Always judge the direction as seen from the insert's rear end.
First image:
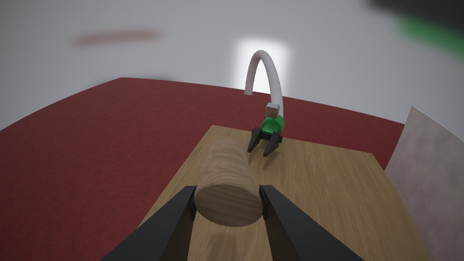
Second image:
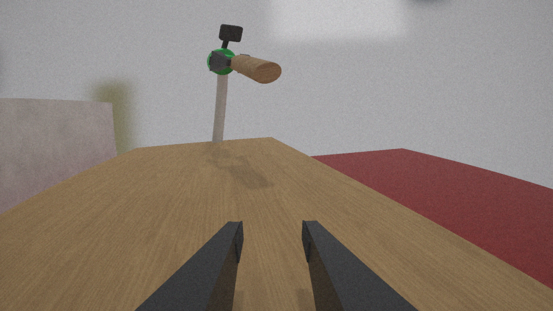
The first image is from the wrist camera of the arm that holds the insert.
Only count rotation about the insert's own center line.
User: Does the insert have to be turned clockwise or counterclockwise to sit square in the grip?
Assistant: Counterclockwise
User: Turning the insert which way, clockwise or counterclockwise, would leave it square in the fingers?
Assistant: Counterclockwise
